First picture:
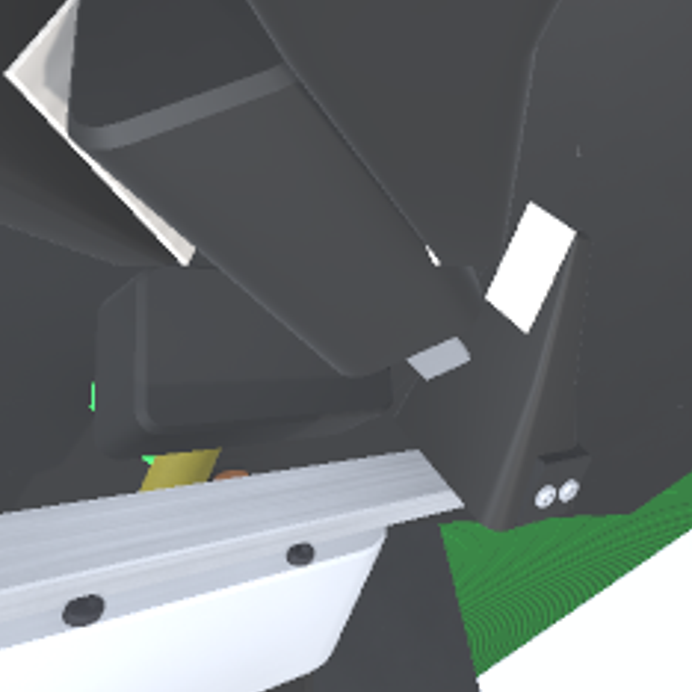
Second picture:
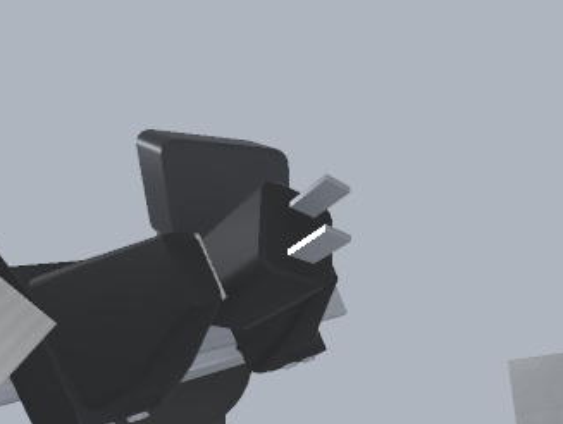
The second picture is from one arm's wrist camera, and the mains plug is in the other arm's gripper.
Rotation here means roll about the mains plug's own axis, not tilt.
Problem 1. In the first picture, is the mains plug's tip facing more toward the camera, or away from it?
Away
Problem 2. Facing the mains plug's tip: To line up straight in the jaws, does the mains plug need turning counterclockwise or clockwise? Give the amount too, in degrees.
Counterclockwise, 25°
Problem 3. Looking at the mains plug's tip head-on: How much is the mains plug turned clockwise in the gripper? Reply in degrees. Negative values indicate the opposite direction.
25
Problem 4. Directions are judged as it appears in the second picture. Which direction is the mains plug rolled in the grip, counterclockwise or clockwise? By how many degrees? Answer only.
Clockwise, 25°
